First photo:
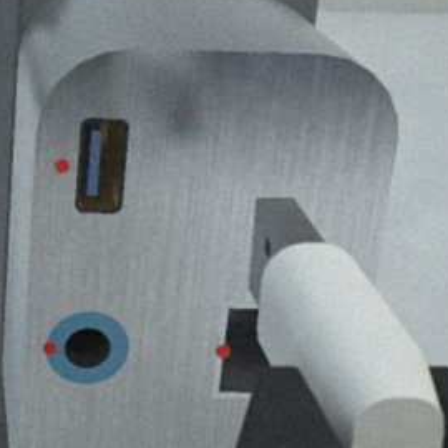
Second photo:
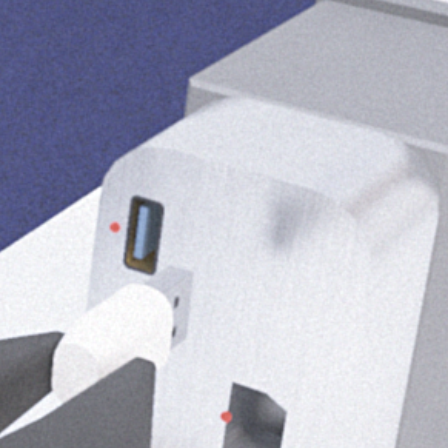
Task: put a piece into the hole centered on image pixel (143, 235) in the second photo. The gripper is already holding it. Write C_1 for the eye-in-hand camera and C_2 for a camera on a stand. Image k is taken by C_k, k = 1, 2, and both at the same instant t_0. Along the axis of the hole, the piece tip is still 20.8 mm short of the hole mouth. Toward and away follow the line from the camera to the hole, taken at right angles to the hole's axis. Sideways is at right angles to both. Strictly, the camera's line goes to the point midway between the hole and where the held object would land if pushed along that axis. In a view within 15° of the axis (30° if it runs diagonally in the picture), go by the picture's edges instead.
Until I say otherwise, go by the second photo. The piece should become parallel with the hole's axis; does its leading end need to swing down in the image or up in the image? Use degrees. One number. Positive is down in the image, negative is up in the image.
-0.9
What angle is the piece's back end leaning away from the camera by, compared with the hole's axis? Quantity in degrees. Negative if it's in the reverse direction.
0.7
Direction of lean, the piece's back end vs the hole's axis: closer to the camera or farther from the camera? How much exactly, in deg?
farther, 0.7°
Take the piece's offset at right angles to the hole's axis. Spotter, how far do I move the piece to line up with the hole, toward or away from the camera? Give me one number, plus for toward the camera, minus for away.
-11.1 mm
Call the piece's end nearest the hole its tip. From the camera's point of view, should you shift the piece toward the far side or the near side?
The far side
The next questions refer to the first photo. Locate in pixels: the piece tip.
(270, 243)
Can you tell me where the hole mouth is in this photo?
(101, 166)
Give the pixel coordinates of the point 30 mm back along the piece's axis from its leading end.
(375, 418)
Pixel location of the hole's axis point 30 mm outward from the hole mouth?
(145, 286)
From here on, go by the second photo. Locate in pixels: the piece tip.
(178, 301)
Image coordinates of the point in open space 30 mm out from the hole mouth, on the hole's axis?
(61, 292)
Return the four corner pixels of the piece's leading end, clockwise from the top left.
(169, 264), (194, 271), (187, 338), (162, 331)
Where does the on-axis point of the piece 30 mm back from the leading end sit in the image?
(88, 366)
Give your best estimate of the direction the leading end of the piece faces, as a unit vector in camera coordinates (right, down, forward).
[0.58, -0.28, 0.76]
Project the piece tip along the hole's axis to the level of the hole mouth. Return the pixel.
(231, 260)
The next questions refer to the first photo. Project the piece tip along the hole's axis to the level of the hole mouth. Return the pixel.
(221, 166)
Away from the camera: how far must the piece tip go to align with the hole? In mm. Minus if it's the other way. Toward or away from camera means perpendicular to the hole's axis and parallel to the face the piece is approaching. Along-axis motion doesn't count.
-7.7
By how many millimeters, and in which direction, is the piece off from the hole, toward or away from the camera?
7.7 mm away from the camera
